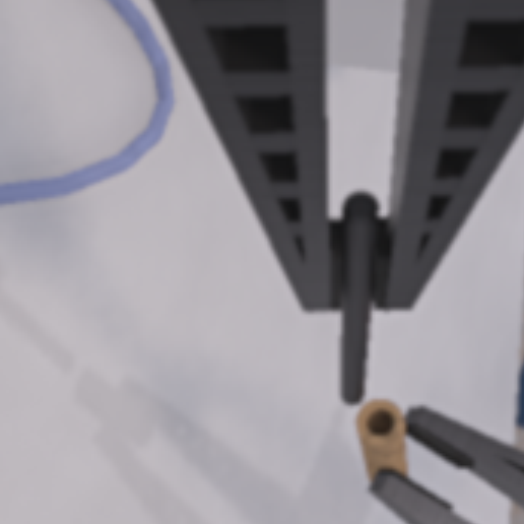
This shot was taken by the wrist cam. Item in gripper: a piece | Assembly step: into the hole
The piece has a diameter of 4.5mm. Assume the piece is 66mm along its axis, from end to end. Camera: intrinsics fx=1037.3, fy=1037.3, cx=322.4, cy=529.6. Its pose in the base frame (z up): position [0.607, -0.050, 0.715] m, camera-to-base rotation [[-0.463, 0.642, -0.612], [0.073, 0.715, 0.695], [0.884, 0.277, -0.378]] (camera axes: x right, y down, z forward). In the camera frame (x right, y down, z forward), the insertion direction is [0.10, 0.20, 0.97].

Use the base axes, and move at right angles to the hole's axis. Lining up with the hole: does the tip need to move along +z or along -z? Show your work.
Move right ≈ 4.0 mm, along [-0.53, -0.10, 0.84]
Move farther from the camera ≈ -4.7 mm, along [-0.67, -0.55, -0.50]
z: 4.0 × 0.84 + -4.7 × -0.5 = 5.7 mm
=> +z

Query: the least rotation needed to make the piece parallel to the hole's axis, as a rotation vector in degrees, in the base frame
[4, 3, 2]

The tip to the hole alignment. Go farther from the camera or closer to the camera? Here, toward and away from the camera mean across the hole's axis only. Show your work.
Tip at [352, 395], hole at [379, 421]
Gap along the axis ≈ 3.5 mm
Pushed straight in, it lands at [353, 401]
Its miss has a component of 24.6 px farther from the camera
Scale that way ≈ 5.28 px/mm
Offset = 24.6 / 5.28 = 4.7 mm
=> Closer

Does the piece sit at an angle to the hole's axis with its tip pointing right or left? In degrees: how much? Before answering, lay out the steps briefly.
Tip at [352, 395]
50 mm back along its center line: [358, 267]
If it were straight, that would be at [324, 269]
The difference has a component of 33.3 px right
At about 7.66 px/mm, that's 33.3 / 7.66 = 4.3 mm
Its tail end leans asin(4.3 / 50) = 5° that way, so its tip points left
=> Left, 5°

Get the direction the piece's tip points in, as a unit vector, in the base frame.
[-0.47, 0.83, -0.30]

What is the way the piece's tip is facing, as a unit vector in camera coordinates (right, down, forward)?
[0.01, 0.21, 0.98]

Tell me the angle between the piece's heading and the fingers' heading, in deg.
0°

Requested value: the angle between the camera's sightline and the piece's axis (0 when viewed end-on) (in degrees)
19°

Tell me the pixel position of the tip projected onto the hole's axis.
[378, 415]
